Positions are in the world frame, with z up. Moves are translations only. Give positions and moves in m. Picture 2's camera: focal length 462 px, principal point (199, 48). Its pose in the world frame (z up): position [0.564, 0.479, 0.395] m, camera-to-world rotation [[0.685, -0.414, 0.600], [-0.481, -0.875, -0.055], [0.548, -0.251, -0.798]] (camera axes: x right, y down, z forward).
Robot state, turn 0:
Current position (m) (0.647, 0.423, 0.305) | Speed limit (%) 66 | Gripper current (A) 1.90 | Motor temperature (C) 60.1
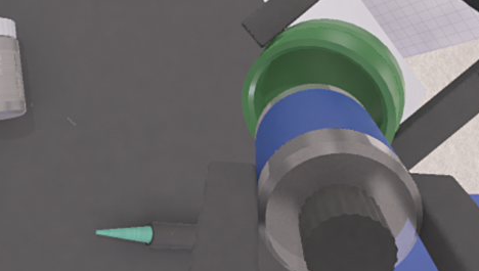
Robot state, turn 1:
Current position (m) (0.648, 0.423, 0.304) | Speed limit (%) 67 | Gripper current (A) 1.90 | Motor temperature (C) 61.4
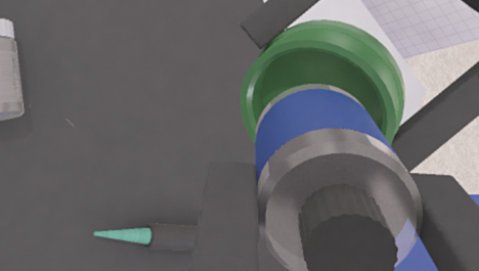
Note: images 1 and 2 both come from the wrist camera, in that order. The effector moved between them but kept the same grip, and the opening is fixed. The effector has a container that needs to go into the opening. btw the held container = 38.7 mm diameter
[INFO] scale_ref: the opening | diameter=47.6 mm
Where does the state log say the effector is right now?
(0.648, 0.423, 0.304)
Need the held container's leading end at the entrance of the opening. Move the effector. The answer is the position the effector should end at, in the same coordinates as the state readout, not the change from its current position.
(0.660, 0.426, 0.297)
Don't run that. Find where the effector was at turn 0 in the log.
(0.647, 0.423, 0.305)
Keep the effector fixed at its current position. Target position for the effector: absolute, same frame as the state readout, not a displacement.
(0.648, 0.423, 0.304)
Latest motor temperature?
61.4 C
